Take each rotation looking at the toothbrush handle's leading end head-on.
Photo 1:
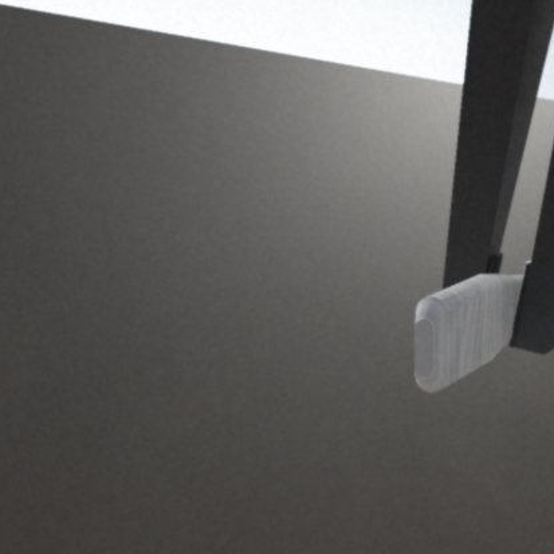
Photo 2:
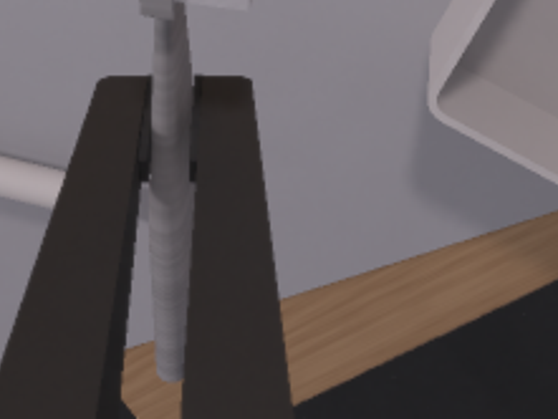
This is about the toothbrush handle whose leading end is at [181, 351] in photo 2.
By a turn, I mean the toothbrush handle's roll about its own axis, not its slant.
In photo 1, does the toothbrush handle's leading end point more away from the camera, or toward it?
toward

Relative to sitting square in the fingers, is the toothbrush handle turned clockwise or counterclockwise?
counterclockwise
